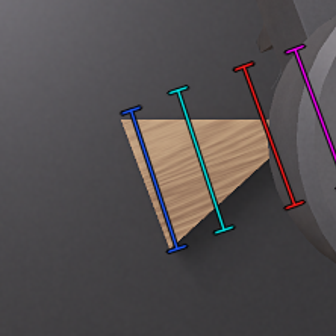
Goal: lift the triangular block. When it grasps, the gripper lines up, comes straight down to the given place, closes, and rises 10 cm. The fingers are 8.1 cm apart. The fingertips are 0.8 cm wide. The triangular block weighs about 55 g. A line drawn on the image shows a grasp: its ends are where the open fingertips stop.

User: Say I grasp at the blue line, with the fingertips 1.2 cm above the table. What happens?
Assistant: It's held firmly, and lifts cleanly.
